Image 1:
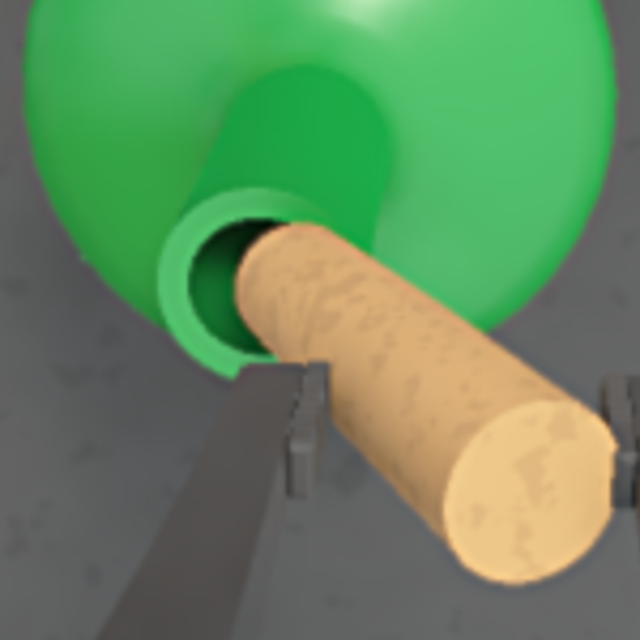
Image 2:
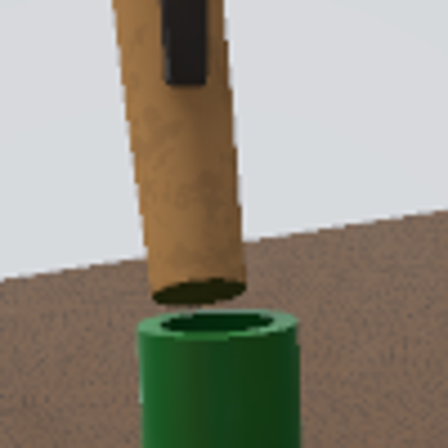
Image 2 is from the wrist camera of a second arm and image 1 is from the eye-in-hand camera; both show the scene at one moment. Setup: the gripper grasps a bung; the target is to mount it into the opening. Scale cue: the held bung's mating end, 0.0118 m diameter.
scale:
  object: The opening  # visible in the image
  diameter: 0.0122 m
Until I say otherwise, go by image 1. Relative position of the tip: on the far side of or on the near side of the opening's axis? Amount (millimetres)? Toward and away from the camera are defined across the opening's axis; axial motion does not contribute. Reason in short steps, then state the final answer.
Image 1: tip at [296, 284], opening at [261, 287]
Image 2: tip at [199, 293], opening at [217, 322]
Let g be the gap along the axis, d the offset away from image 1's camera, and s the offset to the right in image 1
s ≈ 2.7 mm
In image 1 it looks -1.1 mm out along the axis: 0.35 g + 0.93 d - 0.02 s = -1.1
In image 2 it looks 3.2 mm out along the axis: 0.98 g - 0.03 d + 0.17 s = 3.2
Solving: g = 2.7 mm, d = -2.2 mm
So: 2.2 mm to the near side
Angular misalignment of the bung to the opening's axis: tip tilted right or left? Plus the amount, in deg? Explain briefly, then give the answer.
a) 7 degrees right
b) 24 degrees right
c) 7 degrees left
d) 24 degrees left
Tip at [296, 284]
30 mm back along its center line: [450, 419]
If it were straight, that would be at [255, 434]
The difference has a component of 183.6 px right
At about 14.79 px/mm, that's 183.6 / 14.79 = 12.4 mm
Its rear end leans asin(12.4 / 30) = 24° that way, so its tip points left
So: d
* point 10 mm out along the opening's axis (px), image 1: [247, 330]
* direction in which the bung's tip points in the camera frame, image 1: [-0.44, -0.35, 0.82]
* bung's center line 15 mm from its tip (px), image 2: [184, 159]
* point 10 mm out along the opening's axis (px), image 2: [213, 228]
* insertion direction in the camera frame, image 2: [0.04, 0.97, 0.25]
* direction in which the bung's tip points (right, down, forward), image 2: [0.10, 0.98, -0.19]
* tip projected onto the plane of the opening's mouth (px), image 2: [200, 318]
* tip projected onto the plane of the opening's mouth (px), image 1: [299, 273]
